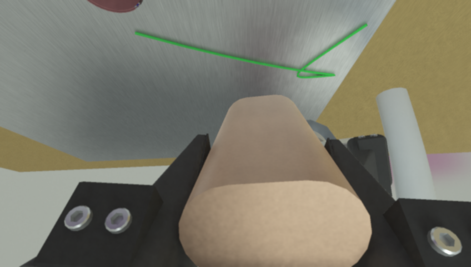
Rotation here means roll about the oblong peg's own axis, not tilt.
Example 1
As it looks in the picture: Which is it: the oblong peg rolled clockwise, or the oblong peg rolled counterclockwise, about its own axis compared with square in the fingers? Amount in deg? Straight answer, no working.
7 deg counterclockwise

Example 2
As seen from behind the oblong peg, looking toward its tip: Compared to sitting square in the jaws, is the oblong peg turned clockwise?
No

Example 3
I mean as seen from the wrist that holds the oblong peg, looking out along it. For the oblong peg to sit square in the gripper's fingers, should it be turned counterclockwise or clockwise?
Clockwise
